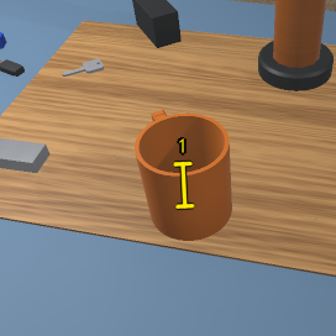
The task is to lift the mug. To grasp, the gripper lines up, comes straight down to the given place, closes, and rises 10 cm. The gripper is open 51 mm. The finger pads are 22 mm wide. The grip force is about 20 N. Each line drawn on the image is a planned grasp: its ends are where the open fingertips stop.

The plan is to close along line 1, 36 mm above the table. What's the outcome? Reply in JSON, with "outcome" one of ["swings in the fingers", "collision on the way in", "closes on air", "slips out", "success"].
{"outcome": "collision on the way in"}
